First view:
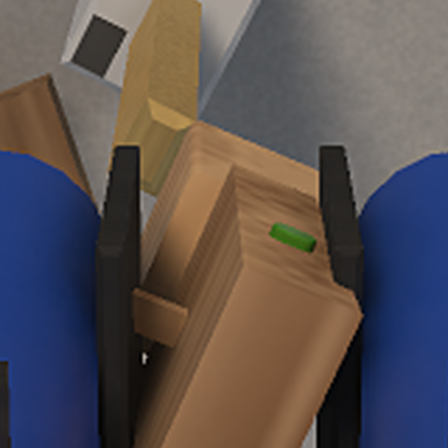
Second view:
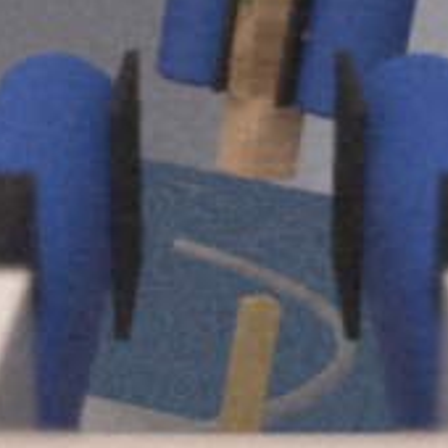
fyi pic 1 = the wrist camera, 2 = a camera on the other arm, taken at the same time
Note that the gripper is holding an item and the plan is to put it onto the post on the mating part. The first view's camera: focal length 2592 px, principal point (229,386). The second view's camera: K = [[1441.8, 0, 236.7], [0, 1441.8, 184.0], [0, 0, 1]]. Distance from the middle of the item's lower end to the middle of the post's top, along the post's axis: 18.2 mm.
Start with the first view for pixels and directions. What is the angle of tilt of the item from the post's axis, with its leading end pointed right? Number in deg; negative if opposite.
-1

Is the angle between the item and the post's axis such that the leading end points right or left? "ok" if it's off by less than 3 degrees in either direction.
ok

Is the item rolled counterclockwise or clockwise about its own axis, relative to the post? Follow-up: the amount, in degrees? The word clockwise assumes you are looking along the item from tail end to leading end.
Counterclockwise, 4 degrees

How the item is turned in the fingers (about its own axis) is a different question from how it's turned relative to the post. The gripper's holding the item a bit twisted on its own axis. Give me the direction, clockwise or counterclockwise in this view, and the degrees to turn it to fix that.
Counterclockwise, 24°

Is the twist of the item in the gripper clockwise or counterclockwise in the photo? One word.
clockwise

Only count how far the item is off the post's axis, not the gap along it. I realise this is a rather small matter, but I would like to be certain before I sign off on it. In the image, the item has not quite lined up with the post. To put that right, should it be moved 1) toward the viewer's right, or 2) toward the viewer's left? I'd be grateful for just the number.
2

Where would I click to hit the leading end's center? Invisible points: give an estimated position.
(223,225)

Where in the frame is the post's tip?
(151,151)

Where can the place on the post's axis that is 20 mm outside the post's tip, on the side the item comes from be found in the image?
(141,238)

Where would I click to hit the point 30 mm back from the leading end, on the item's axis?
(231,406)

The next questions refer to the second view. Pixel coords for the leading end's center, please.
(255,173)

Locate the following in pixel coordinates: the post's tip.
(261,297)

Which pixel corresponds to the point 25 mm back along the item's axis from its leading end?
(281,7)

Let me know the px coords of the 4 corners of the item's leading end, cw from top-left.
(214,167), (262,166), (296,179), (247,181)

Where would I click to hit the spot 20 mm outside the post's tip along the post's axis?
(283,168)

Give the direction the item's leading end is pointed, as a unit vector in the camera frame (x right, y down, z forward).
[-0.15, 0.97, 0.21]

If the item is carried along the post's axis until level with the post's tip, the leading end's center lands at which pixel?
(235,290)

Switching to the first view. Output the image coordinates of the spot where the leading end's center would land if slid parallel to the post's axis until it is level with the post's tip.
(223,146)

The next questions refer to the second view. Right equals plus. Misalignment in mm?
-4.1 mm

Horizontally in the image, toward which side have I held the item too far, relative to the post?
The left.
